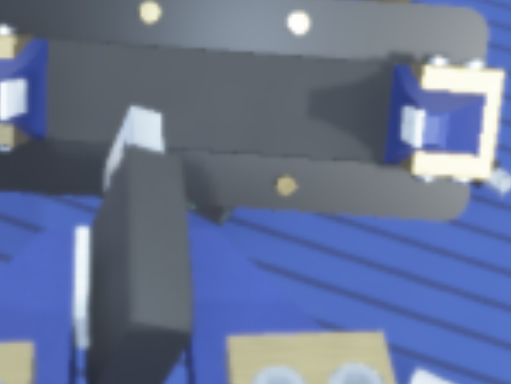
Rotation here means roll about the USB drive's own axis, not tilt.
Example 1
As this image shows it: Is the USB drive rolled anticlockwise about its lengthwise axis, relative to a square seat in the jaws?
no

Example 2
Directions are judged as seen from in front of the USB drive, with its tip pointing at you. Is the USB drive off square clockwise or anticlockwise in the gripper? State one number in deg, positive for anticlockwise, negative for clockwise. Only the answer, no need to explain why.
20

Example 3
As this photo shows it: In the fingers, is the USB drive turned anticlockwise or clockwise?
clockwise

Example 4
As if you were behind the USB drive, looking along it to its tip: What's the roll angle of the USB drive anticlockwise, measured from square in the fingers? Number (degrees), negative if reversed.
-20

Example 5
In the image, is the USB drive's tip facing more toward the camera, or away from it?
away
